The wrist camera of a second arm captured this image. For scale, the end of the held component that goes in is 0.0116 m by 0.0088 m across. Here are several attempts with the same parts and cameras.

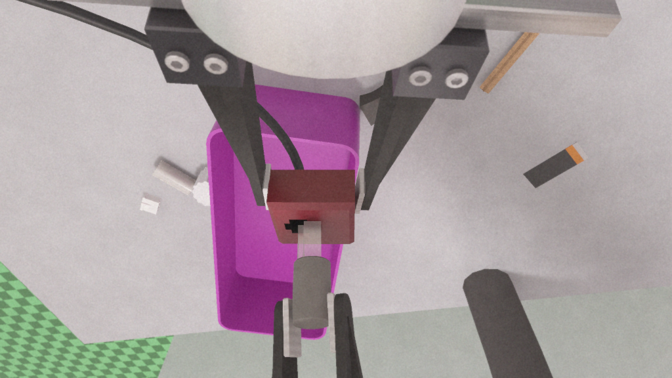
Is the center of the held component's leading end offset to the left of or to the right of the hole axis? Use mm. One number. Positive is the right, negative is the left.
5.2
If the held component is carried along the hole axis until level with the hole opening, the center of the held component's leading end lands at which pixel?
(312, 226)
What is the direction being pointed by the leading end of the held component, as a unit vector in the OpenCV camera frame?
[-0.02, -0.85, 0.52]
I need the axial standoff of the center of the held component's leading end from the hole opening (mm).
0.3

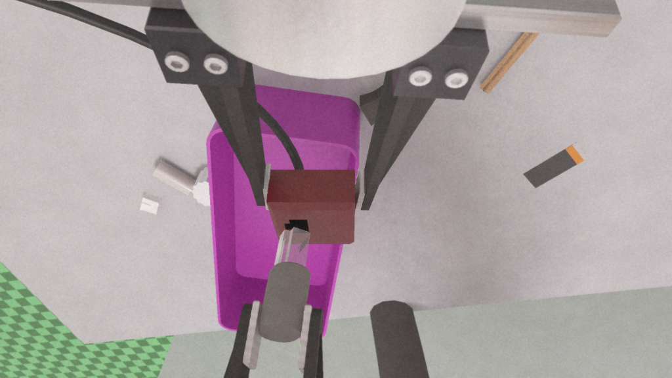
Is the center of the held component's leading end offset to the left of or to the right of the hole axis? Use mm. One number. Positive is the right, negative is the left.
-0.9
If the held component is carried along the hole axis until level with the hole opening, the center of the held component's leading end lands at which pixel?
(297, 220)
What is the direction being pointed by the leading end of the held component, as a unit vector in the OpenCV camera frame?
[0.08, -0.77, 0.64]
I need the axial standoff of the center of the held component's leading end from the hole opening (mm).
6.8

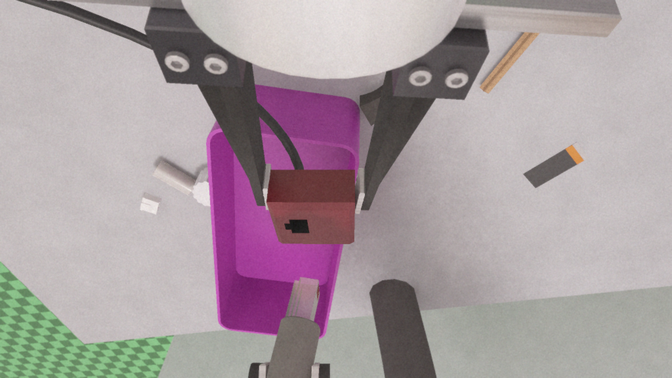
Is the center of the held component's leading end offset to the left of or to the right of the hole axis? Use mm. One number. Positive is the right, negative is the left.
5.4
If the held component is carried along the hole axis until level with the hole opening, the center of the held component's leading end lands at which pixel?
(313, 226)
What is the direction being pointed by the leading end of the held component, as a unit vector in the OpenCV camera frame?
[0.17, -0.78, 0.61]
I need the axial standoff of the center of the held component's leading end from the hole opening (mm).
23.6
